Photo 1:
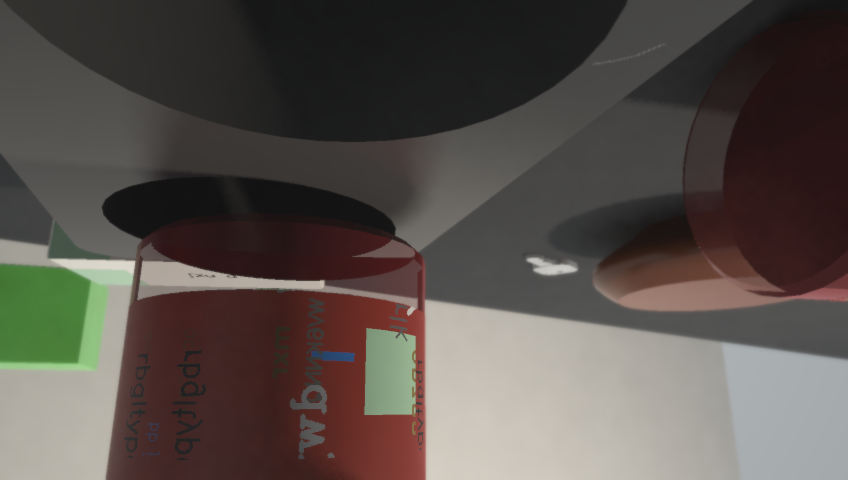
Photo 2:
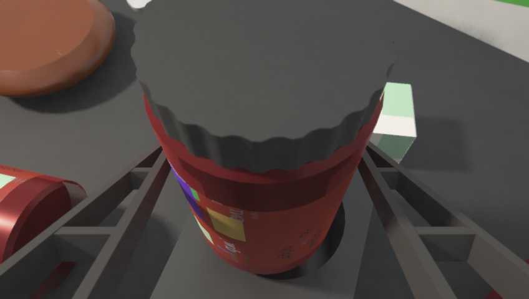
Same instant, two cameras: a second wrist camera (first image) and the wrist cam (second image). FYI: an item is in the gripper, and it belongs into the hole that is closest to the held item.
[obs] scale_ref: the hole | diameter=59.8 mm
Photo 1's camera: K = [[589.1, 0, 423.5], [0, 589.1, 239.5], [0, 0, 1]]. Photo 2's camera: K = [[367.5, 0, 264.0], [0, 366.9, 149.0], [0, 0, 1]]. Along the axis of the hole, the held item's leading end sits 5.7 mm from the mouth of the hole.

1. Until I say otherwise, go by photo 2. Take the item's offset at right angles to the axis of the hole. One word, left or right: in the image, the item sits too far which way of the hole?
left

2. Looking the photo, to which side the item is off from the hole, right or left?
Left

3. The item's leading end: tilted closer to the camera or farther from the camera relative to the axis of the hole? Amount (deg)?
0°

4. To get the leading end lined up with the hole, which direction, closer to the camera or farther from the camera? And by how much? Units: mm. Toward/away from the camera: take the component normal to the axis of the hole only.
0.7 mm farther
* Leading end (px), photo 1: (288, 254)
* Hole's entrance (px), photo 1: (257, 229)
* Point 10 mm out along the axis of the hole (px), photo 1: (254, 274)
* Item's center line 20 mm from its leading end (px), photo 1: (282, 348)
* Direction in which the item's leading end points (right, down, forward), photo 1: [0.00, -0.96, 0.28]
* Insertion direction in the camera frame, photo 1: [0.00, -0.96, 0.28]
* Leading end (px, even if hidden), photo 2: (265, 208)
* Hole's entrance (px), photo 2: (280, 212)
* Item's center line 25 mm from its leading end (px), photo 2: (264, 185)
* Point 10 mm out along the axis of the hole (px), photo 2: (281, 204)
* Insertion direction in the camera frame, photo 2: [0.00, 0.51, 0.86]
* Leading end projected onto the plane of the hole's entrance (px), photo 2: (265, 213)
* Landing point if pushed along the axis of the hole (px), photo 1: (290, 228)
